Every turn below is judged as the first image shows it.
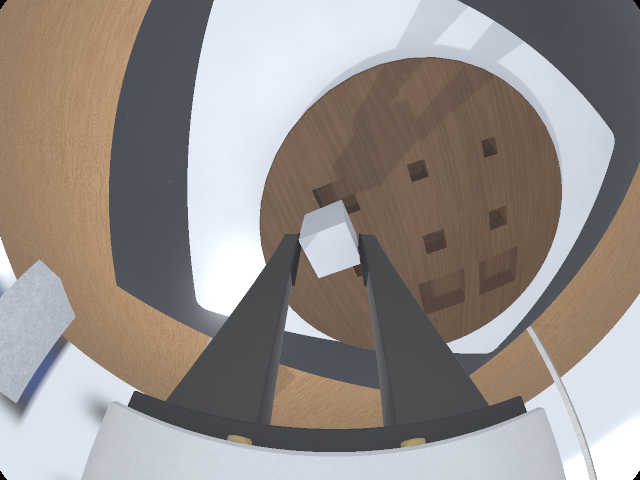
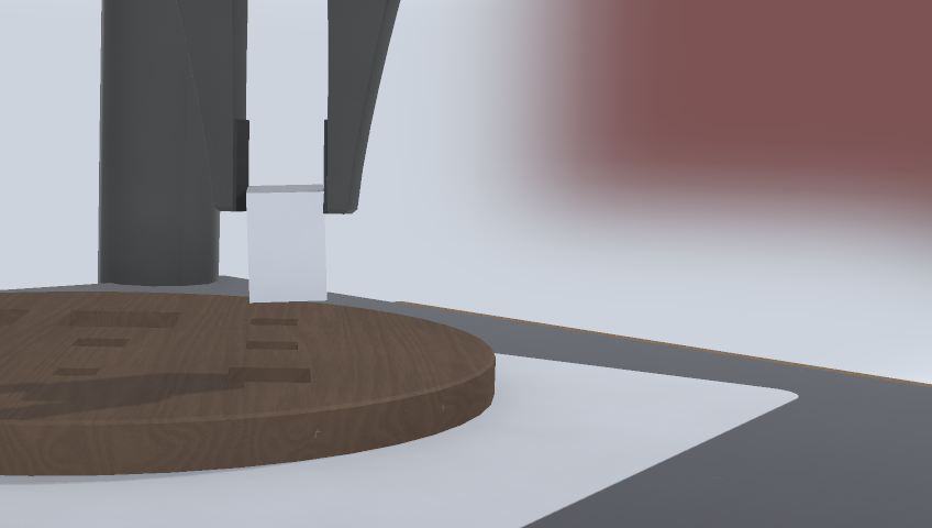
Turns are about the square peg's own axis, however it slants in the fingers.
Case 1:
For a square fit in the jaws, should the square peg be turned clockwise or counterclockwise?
clockwise

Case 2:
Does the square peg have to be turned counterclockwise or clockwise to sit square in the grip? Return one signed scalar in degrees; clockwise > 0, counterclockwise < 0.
23
